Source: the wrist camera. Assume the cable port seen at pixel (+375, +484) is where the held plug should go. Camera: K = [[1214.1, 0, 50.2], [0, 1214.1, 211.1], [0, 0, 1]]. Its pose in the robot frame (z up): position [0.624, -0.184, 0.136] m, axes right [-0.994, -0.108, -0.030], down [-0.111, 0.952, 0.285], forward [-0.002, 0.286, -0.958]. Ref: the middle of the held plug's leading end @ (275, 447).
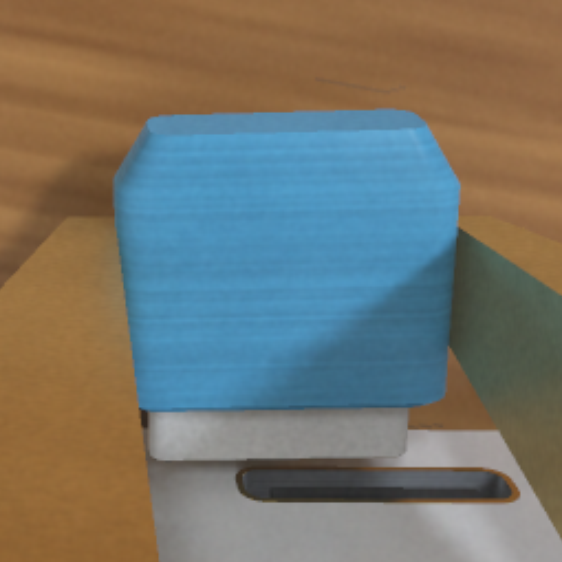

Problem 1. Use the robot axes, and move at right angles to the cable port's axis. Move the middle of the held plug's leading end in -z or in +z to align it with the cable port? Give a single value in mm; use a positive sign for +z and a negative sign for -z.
3
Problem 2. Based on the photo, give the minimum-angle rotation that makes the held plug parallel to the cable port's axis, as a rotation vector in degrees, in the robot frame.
[1, 0, -1]
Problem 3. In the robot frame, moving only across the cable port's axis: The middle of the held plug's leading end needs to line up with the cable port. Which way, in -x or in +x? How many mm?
-x, 10 mm
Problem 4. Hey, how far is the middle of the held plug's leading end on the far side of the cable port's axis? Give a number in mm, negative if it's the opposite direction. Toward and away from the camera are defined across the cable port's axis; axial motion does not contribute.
1
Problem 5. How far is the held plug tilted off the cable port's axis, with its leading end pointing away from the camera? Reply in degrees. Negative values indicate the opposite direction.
1
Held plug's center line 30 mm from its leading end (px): (282, 182)
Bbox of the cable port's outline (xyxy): [243, 470, 509, 499]
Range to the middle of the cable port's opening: 13.7 cm
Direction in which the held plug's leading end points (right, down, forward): [0.03, 0.95, 0.30]
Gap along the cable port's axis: 3 mm
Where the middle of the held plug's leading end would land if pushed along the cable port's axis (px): (274, 471)
